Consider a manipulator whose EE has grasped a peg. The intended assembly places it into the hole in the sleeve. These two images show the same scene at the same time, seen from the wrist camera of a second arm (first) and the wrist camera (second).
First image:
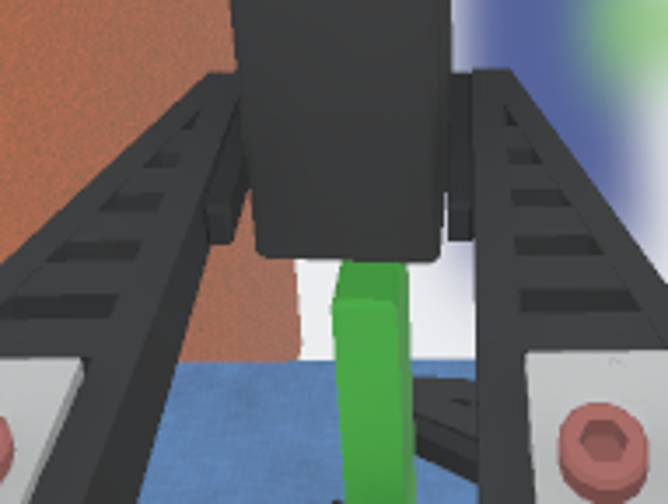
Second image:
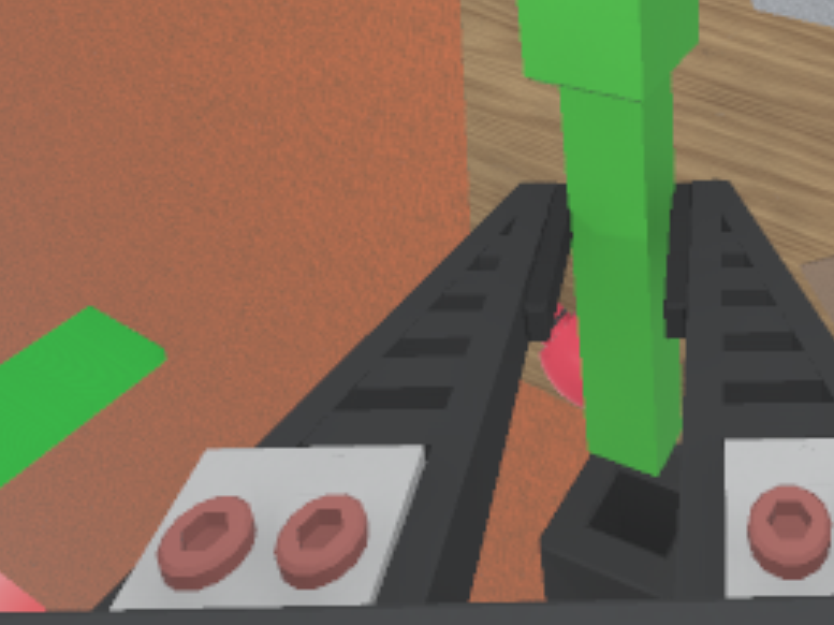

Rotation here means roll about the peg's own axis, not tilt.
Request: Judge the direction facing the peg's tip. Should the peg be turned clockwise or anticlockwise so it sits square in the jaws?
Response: clockwise

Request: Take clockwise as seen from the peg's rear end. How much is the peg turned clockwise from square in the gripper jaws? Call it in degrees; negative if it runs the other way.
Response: 23

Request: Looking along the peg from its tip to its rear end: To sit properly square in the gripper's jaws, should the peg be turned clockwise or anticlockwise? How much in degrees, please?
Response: clockwise, 23°
